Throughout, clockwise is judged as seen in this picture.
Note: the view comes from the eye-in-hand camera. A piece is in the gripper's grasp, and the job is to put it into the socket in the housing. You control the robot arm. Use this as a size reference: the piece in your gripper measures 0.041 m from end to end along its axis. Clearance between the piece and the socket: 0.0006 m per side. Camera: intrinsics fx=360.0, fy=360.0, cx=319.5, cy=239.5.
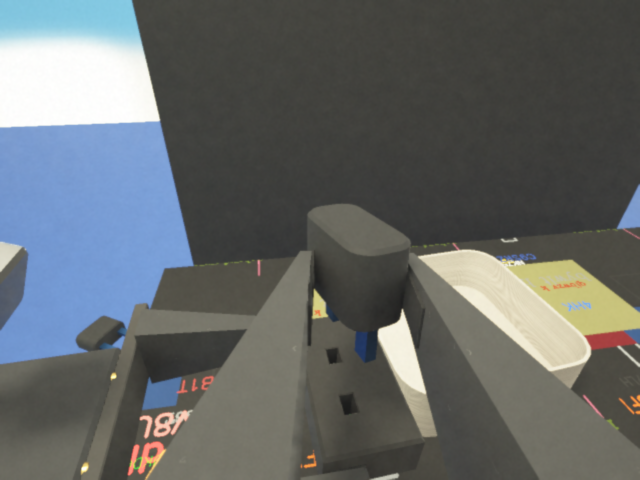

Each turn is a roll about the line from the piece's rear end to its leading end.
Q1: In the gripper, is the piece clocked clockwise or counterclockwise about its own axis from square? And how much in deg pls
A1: 25° counterclockwise
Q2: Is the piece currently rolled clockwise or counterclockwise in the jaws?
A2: Counterclockwise
